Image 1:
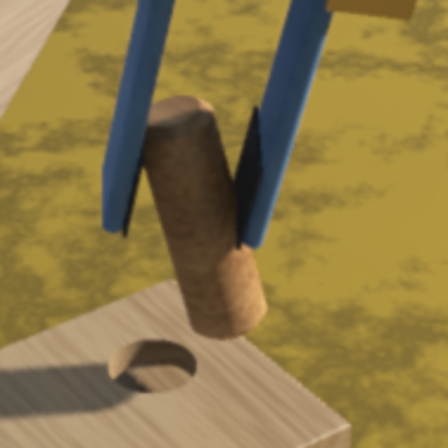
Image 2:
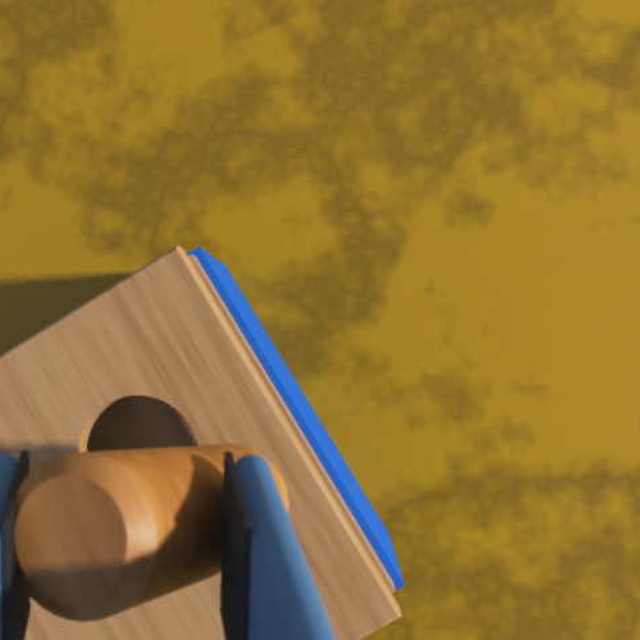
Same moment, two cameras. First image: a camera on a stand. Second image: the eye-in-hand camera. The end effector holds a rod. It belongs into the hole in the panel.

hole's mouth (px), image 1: [152, 365]
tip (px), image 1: [230, 323]
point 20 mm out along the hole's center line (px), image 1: [150, 284]
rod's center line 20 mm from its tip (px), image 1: [206, 237]
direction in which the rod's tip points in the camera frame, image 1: [0.26, 0.83, 0.50]
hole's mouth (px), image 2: [137, 457]
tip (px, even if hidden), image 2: [235, 502]
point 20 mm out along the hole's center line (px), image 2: [109, 473]
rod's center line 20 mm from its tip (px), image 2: [180, 514]
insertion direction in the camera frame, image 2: [0.17, 0.02, 0.99]
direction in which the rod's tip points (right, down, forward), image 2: [0.39, 0.09, 0.92]
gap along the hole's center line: 13 mm
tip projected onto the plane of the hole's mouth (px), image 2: [243, 489]
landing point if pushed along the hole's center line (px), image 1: [230, 375]
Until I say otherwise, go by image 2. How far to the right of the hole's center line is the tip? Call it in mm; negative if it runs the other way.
15
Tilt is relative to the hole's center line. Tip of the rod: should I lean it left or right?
Left.
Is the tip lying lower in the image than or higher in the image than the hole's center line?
lower
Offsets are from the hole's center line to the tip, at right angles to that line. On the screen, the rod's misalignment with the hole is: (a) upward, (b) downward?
(b) downward
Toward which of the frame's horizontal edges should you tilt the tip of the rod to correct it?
Toward the top edge
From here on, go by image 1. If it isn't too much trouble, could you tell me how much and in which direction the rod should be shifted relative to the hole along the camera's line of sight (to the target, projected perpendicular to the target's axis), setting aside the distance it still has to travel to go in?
3 mm away from the camera
